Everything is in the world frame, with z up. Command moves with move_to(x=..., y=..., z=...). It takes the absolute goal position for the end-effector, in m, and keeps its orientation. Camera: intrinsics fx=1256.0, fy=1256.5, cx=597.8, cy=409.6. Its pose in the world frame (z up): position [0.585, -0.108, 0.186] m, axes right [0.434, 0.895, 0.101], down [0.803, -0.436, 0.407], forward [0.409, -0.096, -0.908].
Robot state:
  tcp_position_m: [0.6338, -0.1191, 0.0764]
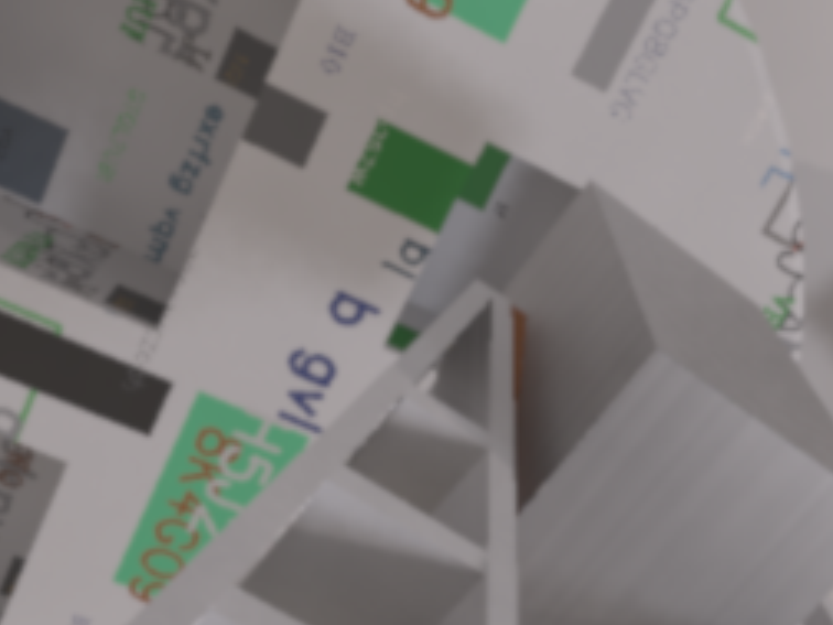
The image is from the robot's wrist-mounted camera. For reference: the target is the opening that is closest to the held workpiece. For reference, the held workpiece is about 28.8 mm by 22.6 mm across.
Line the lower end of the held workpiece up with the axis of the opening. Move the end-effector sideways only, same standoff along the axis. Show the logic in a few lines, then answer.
Now at [0.6338, -0.1191, 0.0764]
Move by [0.0014, -0.0077, 0.0000]
x: 0.6338 + 0.0014 = 0.6352
y: -0.1191 - 0.0077 = -0.1268
z: 0.0764 + 0.0000 = 0.0764
So: move_to(x=0.6352, y=-0.1268, z=0.0764)
